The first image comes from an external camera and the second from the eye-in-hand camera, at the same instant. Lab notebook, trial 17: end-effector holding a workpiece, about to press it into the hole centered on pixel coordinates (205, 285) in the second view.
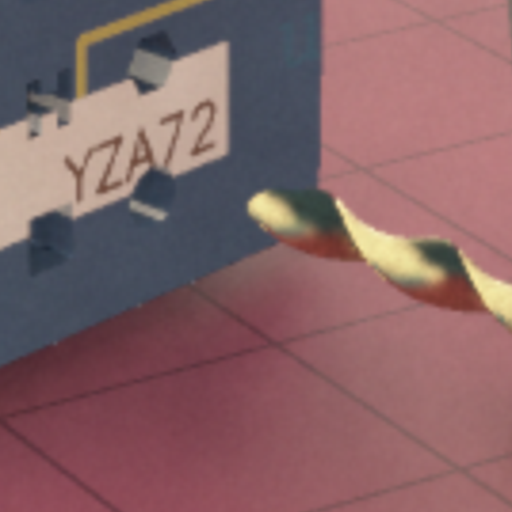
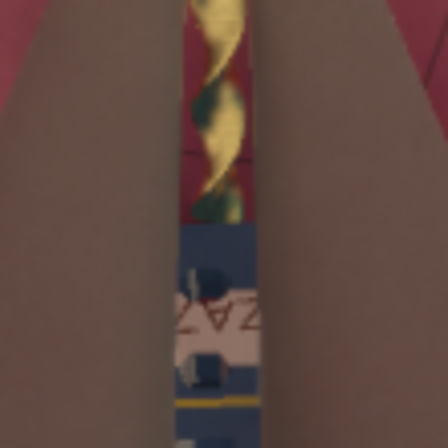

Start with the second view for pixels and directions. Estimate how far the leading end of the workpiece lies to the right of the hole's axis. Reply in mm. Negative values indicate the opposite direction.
2.5
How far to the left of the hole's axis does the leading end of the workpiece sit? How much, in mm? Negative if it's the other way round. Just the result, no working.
-2.5
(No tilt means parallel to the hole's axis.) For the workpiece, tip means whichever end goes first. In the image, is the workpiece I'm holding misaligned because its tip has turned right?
No
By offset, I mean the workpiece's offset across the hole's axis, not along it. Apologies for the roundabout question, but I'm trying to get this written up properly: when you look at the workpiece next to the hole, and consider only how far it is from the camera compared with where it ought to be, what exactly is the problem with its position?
It's too close to the camera
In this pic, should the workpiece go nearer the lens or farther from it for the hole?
Farther
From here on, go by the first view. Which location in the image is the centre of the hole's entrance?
(152, 196)
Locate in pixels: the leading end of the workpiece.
(270, 203)
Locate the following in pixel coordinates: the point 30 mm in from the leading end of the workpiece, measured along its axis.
(482, 290)
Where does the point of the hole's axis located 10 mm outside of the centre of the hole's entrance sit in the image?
(221, 223)
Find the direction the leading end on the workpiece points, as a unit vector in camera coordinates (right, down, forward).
[-0.69, -0.35, 0.63]
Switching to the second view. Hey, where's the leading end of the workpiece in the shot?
(217, 214)
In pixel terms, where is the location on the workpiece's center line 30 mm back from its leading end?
(217, 30)
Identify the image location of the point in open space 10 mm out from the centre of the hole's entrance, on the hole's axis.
(200, 234)
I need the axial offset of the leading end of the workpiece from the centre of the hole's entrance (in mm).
19.6 mm
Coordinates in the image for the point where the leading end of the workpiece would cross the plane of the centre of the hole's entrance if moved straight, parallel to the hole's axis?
(226, 317)
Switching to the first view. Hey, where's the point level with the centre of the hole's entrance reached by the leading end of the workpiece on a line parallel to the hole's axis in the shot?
(133, 151)
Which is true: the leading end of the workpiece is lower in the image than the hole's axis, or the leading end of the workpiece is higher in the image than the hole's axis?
higher
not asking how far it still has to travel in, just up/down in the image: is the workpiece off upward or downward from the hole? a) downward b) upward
b
